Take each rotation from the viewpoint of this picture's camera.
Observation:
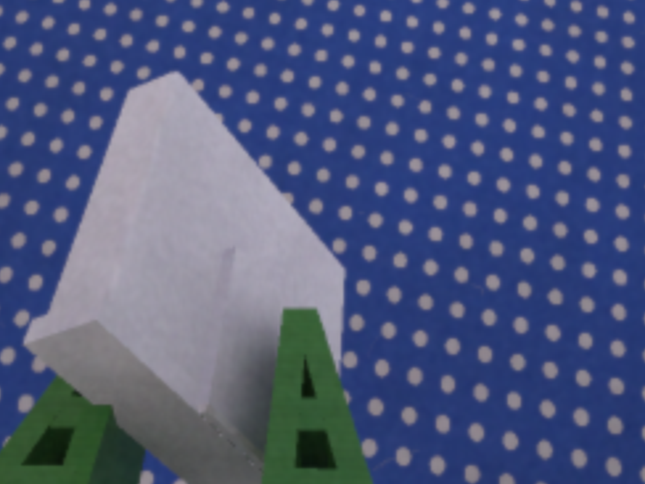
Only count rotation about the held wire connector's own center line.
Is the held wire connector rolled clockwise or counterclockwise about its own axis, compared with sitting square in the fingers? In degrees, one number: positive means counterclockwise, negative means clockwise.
28
